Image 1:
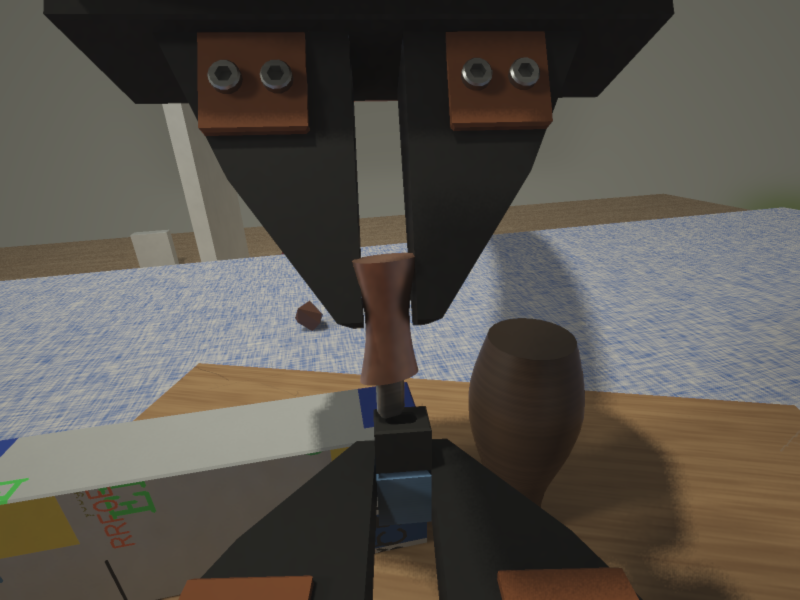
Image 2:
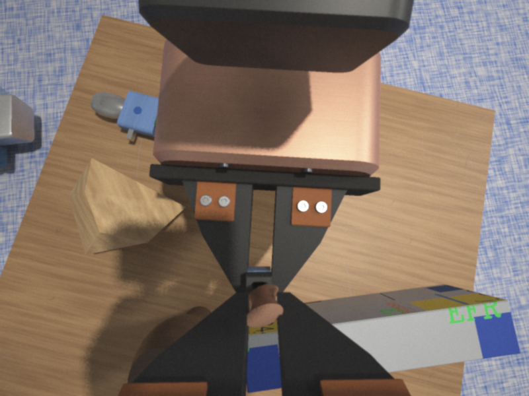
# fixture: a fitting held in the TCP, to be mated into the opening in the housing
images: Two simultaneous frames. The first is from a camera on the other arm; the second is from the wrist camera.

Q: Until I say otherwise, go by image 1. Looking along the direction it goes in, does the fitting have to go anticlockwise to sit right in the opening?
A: No
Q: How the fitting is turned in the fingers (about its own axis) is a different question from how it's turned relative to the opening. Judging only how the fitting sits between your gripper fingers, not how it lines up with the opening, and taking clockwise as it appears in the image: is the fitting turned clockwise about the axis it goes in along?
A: No
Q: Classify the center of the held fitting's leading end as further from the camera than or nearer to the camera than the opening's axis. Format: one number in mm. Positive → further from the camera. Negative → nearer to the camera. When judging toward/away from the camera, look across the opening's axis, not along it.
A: 0
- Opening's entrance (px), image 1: (401, 418)
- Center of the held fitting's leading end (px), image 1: (391, 413)
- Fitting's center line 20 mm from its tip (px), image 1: (387, 316)
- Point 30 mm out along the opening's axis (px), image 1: (397, 265)
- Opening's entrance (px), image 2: (258, 286)
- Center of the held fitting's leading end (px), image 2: (263, 287)
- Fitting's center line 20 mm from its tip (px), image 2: (263, 303)
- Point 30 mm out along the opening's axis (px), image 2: (257, 312)
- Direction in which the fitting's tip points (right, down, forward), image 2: [-0.01, 0.08, 1.00]
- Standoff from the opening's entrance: 1 mm
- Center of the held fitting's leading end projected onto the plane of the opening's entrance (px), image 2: (263, 286)
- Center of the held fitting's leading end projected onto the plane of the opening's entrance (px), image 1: (391, 417)
